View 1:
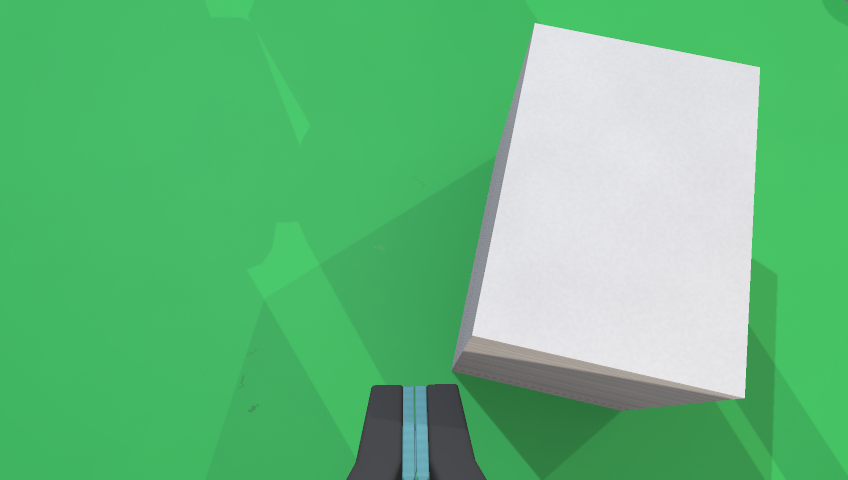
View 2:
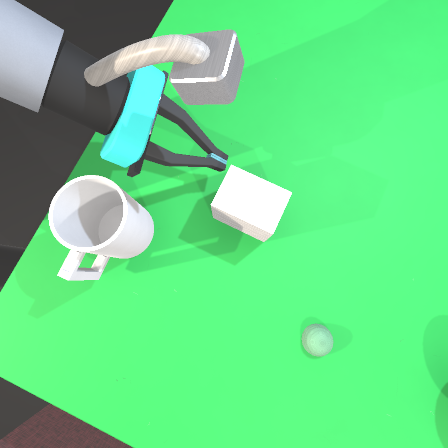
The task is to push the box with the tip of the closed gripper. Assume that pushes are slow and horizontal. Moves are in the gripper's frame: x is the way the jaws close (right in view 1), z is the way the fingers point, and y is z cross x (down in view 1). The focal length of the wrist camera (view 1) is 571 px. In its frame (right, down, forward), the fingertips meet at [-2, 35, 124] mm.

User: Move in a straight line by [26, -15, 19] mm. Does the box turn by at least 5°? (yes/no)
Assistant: no

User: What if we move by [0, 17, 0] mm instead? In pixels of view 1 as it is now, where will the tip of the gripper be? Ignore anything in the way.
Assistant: [415, 450]

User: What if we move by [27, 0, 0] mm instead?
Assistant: [537, 399]

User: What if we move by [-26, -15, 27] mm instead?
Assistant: [305, 271]

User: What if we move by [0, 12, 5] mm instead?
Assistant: [415, 417]
